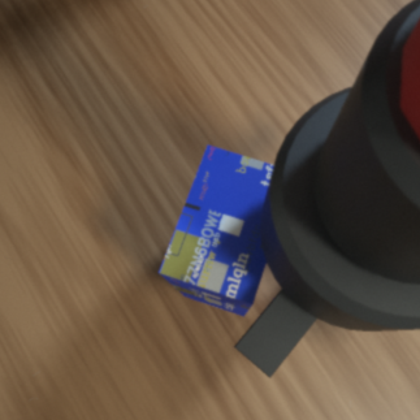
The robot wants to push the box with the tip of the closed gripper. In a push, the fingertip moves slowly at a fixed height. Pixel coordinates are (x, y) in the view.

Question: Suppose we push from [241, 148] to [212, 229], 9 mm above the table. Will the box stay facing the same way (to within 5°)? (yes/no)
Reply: no
